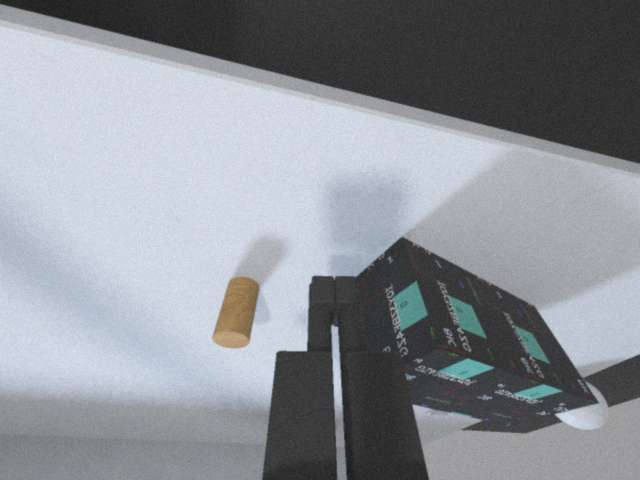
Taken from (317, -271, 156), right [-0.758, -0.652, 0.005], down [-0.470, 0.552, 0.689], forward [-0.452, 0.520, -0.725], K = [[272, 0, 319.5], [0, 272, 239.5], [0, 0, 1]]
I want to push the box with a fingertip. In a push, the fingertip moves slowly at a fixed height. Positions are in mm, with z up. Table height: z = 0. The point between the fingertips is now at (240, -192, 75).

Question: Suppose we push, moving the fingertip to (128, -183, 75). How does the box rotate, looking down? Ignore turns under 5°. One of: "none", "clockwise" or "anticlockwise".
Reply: none

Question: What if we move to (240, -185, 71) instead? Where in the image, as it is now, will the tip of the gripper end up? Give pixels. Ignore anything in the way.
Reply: (324, 289)

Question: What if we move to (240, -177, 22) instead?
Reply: (314, 234)

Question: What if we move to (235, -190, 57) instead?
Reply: (335, 267)
